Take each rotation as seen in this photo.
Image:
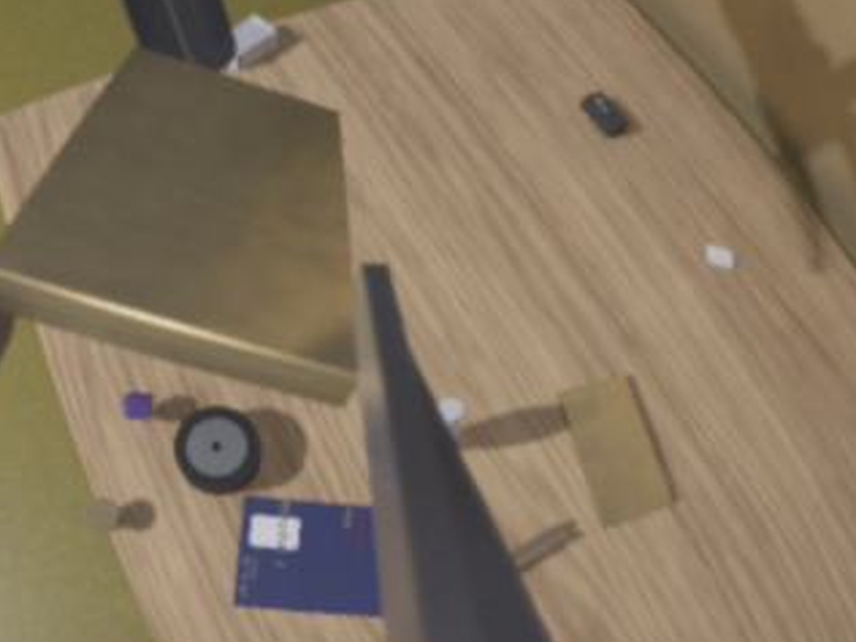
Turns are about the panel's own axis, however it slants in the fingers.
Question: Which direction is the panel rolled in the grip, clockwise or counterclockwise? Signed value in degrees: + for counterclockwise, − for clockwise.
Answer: -17.8

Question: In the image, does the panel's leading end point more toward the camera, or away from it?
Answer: Away
